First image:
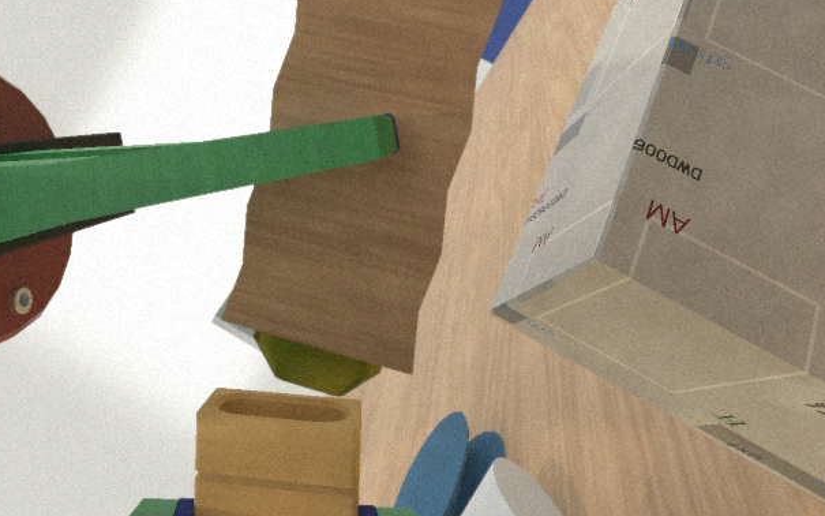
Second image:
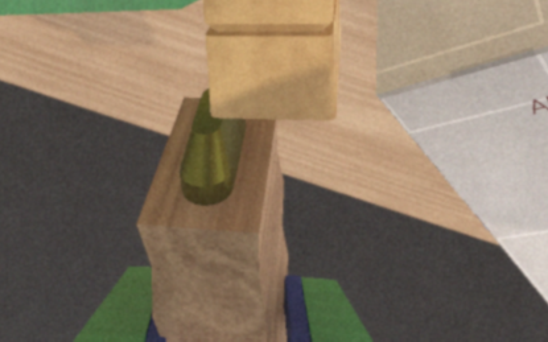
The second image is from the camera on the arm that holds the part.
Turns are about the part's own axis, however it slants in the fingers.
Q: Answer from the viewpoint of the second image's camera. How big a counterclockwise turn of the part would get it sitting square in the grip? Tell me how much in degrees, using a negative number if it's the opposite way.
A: 7
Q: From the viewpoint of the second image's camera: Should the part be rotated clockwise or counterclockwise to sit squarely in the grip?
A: counterclockwise
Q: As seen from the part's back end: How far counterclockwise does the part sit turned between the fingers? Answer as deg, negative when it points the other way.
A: 7
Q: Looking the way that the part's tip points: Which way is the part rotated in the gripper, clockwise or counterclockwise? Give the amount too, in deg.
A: 7 degrees counterclockwise
